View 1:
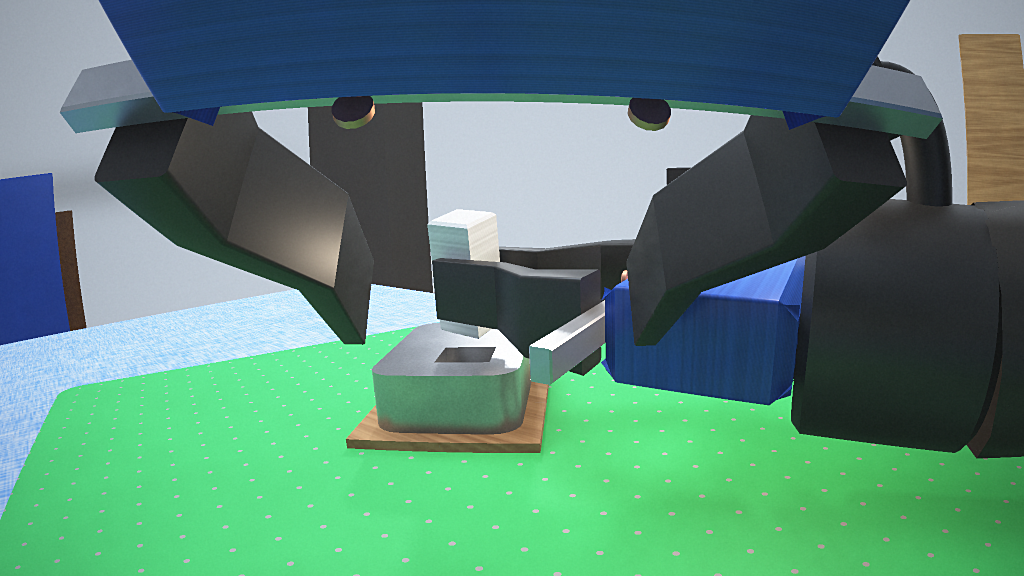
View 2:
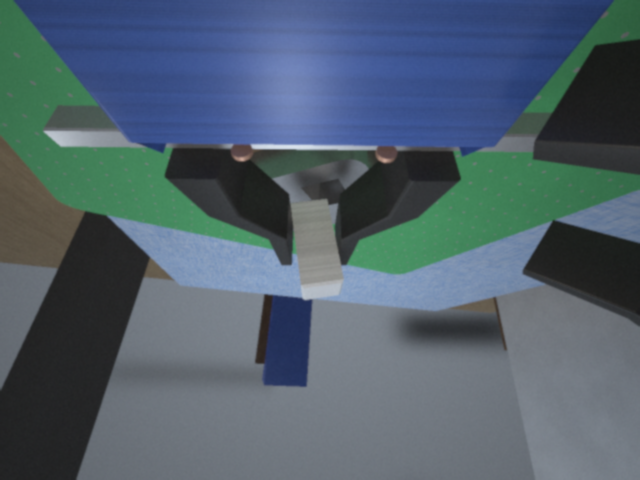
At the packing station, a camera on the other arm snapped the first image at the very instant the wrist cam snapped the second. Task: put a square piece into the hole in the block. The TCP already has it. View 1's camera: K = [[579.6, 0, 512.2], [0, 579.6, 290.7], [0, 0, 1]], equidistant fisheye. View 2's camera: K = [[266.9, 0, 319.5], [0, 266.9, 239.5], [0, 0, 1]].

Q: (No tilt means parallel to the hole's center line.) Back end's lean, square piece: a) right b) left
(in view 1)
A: b

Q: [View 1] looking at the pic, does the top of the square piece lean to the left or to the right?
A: left

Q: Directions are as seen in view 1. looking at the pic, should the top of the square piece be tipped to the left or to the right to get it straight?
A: right

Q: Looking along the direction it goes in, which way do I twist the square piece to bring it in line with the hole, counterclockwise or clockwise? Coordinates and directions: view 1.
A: Twist it 27° counterclockwise.

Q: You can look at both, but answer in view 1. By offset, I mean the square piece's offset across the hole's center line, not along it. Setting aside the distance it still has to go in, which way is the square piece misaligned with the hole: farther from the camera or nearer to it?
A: Farther

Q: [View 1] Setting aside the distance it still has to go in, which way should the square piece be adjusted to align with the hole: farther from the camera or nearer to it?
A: Nearer

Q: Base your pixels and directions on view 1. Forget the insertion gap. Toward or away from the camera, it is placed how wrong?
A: Too far away from the camera

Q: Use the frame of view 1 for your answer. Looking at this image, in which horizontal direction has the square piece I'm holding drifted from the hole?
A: To the right.

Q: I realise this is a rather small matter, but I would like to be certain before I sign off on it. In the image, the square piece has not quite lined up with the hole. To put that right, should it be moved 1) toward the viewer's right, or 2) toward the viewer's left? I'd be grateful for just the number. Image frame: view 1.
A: 2

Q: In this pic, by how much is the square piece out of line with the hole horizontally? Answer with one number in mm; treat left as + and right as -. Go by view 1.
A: -3.4 mm

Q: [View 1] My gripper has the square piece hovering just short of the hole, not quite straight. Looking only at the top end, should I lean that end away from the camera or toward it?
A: Away from the camera.

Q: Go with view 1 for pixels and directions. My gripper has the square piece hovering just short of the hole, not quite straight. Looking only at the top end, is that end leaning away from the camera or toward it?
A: Toward the camera.

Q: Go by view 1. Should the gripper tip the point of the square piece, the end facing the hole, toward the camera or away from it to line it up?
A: Toward the camera
